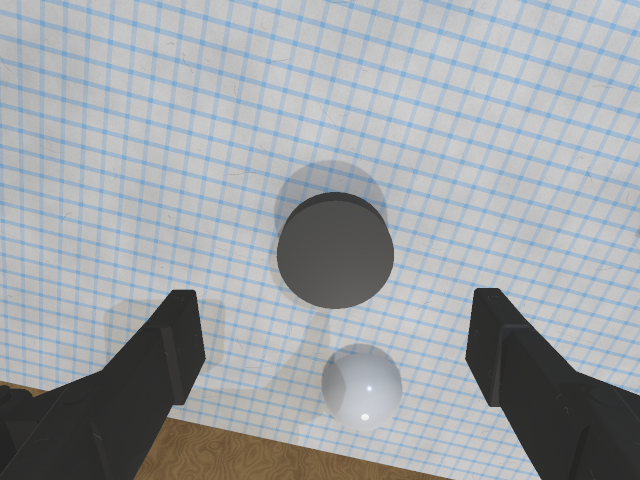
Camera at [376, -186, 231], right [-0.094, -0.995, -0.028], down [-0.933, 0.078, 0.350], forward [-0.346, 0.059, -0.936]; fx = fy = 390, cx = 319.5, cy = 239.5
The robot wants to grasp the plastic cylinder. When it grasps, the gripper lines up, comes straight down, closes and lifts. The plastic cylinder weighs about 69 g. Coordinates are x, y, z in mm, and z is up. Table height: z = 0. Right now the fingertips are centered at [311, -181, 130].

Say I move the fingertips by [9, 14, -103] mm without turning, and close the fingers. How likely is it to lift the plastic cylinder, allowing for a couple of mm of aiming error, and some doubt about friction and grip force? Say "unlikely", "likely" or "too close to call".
unlikely
